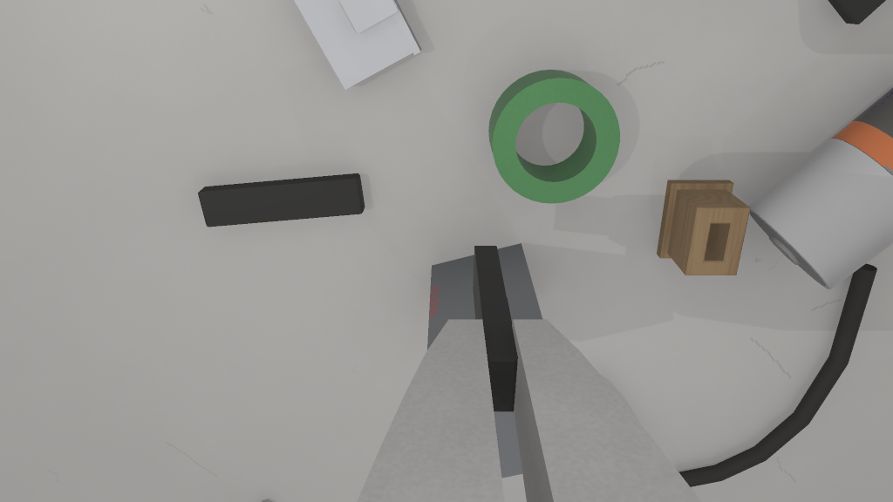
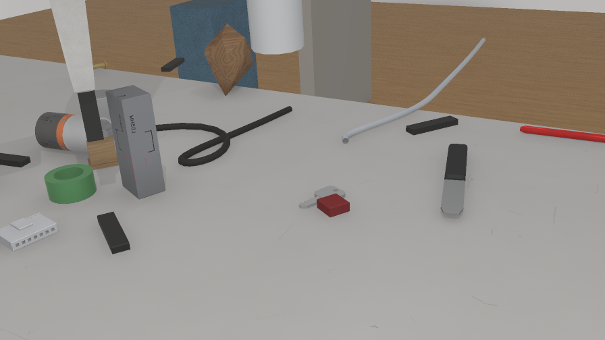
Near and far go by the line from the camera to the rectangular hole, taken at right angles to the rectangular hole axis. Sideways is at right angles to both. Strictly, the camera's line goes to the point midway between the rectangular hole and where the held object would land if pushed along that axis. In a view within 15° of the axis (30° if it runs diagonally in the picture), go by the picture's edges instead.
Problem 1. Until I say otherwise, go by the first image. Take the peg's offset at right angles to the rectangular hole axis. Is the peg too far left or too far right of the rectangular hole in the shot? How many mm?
Left, 55.6 mm

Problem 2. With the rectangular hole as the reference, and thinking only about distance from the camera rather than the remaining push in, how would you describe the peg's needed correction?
Further from the camera

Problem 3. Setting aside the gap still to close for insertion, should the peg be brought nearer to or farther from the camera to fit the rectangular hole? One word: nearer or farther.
farther
